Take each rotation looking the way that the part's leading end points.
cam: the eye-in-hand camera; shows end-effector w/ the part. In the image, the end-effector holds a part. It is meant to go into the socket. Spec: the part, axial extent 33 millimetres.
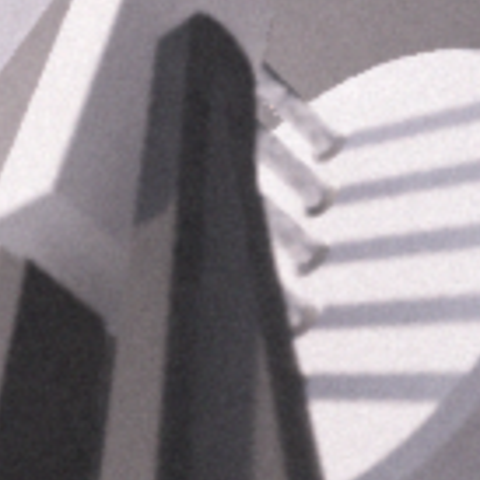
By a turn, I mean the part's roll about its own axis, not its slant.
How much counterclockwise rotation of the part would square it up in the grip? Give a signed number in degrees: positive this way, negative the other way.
+12
